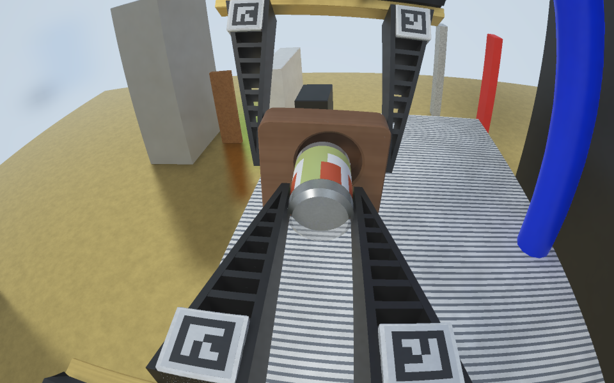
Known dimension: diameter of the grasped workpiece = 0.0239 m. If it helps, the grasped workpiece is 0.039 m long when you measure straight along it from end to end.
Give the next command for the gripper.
Move the grasped workpiece 0.3 cm right. Then push it straight in.
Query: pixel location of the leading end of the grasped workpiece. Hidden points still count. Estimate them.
(323, 163)
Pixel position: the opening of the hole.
(329, 163)
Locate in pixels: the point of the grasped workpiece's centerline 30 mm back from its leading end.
(320, 204)
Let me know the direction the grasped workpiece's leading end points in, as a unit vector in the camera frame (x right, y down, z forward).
[0.07, -0.57, 0.82]
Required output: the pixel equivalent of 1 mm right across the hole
2.3
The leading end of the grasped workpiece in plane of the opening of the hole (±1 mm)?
yes
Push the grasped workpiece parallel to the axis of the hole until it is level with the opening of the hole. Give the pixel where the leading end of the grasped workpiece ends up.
(323, 163)
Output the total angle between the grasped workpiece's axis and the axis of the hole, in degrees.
0°
